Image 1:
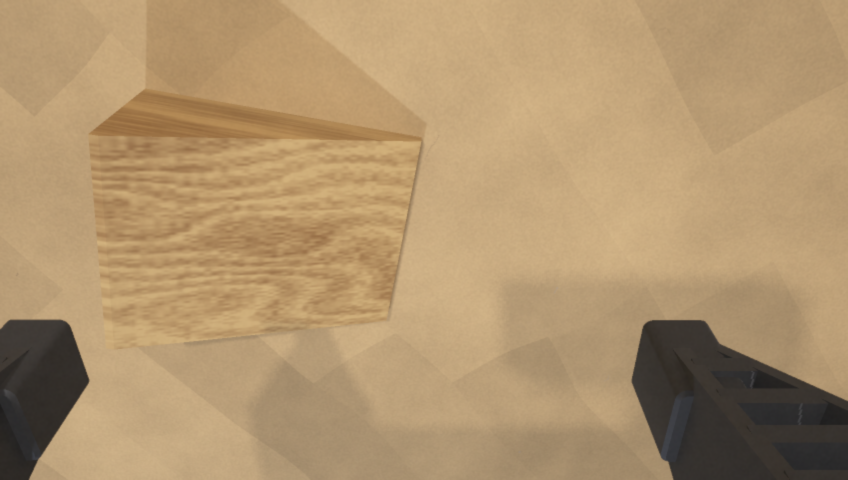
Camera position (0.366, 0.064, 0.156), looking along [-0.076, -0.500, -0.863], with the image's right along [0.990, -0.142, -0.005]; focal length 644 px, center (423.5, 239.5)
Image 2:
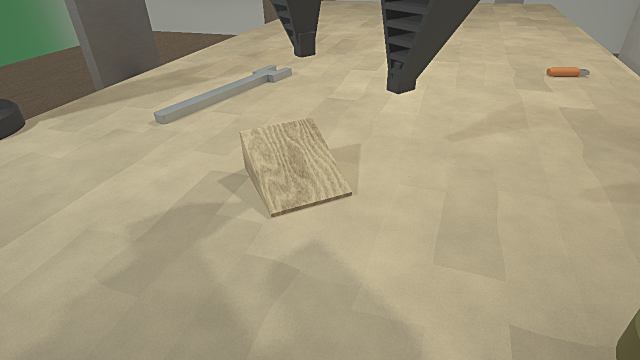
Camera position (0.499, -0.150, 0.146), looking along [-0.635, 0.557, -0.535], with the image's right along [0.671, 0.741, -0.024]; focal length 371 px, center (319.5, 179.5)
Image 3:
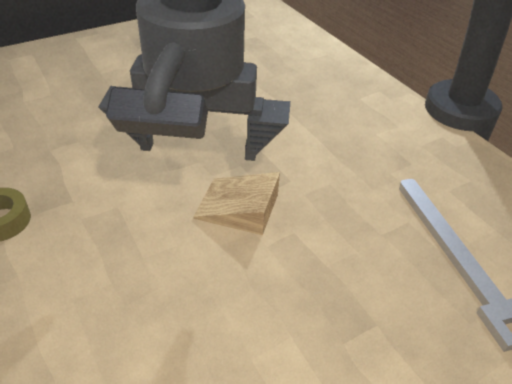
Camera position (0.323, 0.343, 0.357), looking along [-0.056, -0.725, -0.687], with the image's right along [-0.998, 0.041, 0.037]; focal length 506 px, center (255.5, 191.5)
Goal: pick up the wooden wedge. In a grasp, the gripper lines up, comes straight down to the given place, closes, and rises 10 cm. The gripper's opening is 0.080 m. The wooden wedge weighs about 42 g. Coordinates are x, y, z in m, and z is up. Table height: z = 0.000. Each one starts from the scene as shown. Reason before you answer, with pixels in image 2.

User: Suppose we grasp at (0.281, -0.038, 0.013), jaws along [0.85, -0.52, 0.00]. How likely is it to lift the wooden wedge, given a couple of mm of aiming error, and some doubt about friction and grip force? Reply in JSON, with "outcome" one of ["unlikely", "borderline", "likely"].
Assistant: Open fingertips: (238, 137) and (238, 191)
Their height above the table: 0.013 m
Way in: clear.
The fingers overlap it by 0.018 m from their tips.
They only catch its edge, so the first finger pushes it aside.
Answer: {"outcome": "unlikely"}

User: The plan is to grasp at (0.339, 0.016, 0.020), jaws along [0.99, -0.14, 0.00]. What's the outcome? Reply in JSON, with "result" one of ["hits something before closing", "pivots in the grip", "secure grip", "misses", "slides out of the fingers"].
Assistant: Open fingertips: (315, 135) and (386, 179)
Their height above the table: 0.020 m
Way in: a finger hits the wooden wedge at (312, 118).
Answer: {"result": "hits something before closing"}
